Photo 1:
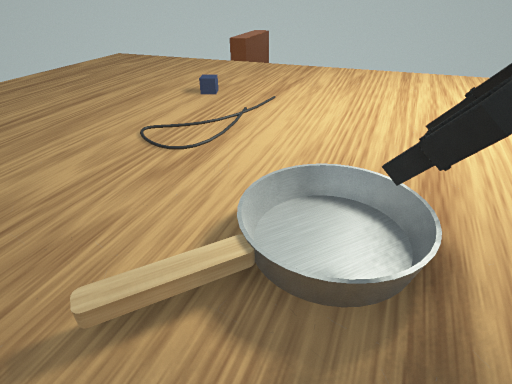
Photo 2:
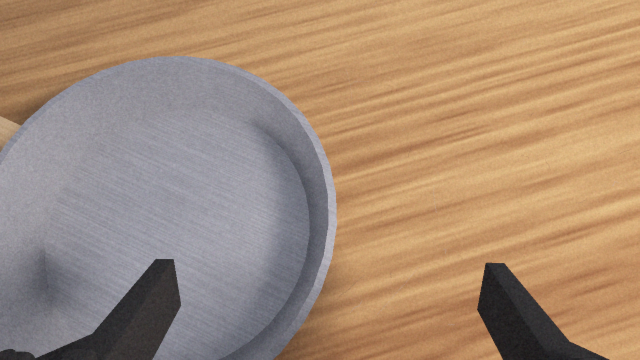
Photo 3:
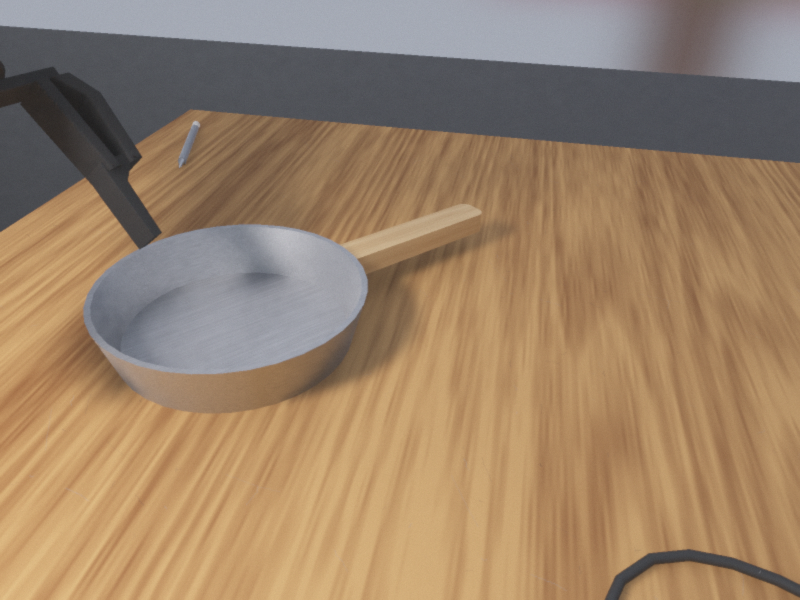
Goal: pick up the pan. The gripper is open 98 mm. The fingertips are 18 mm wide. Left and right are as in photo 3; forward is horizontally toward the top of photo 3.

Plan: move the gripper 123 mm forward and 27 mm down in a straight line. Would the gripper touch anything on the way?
No
